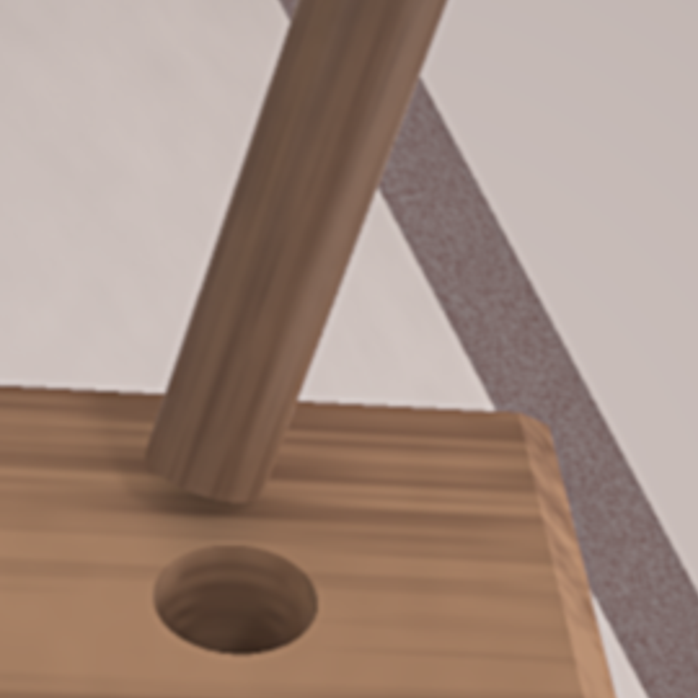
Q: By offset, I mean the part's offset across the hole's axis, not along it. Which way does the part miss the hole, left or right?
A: left

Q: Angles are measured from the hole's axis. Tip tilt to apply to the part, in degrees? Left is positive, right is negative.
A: -15°

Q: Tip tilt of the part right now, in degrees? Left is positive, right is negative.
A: +15°

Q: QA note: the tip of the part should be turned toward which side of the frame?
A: Right

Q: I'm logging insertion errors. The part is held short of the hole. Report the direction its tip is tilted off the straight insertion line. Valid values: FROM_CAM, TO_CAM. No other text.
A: TO_CAM

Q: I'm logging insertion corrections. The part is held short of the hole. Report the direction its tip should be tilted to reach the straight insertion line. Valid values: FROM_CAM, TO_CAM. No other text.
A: FROM_CAM

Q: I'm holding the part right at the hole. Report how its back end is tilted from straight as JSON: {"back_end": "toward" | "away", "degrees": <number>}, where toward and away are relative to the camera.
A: {"back_end": "away", "degrees": 16}

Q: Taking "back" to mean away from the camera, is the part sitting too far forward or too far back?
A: too far back
